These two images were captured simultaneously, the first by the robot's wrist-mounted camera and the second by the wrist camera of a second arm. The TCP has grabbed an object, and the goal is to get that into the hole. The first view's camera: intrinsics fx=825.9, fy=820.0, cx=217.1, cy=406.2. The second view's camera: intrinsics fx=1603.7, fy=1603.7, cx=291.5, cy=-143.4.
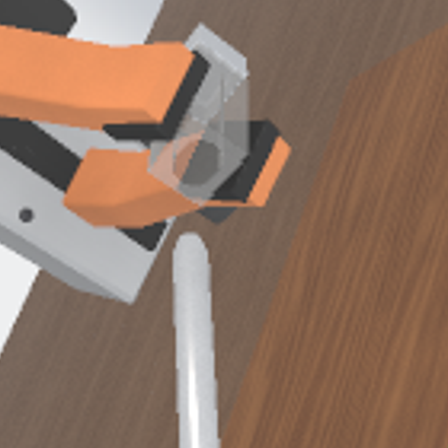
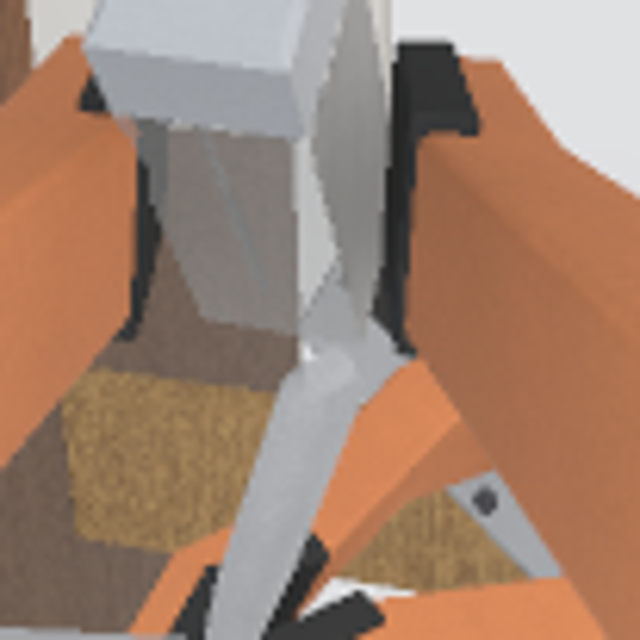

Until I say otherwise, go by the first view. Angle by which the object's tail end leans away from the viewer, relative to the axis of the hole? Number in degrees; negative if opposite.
21
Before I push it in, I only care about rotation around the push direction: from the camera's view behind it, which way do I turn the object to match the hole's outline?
Clockwise
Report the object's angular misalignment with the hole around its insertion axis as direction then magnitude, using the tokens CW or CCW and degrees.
CCW 37
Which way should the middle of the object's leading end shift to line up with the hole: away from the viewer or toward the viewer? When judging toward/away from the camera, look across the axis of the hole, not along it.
Toward
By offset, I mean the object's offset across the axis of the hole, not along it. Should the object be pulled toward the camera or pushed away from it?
pulled
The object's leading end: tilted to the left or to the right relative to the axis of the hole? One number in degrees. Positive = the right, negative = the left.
-5
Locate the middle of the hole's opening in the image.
(197, 163)
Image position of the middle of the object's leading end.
(189, 241)
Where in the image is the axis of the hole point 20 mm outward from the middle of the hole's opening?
(194, 215)
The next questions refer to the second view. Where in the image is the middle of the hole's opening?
(304, 243)
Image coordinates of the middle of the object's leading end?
(330, 370)
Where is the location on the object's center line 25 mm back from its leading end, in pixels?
(286, 489)
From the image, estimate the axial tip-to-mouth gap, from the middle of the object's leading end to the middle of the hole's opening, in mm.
26.5
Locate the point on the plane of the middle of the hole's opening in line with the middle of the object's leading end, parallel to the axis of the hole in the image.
(295, 260)
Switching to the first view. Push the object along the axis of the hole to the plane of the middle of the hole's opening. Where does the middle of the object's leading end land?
(194, 170)
